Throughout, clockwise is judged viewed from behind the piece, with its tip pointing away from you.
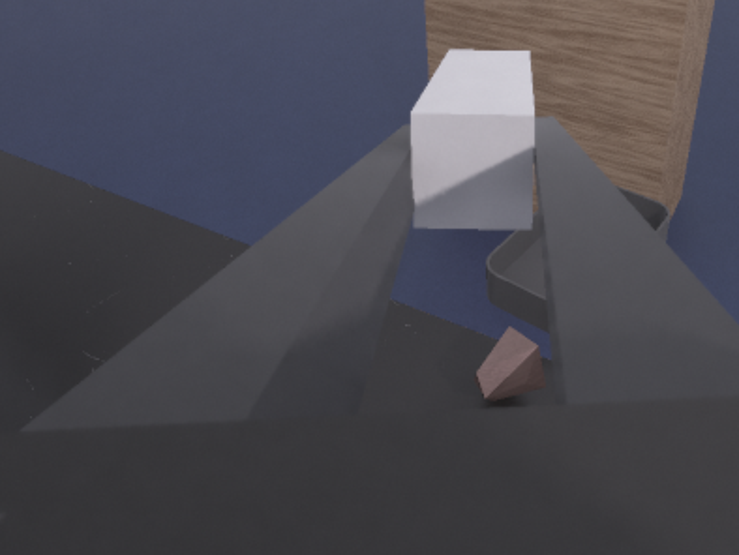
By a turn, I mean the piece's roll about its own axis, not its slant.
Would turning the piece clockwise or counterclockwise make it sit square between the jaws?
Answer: Counterclockwise
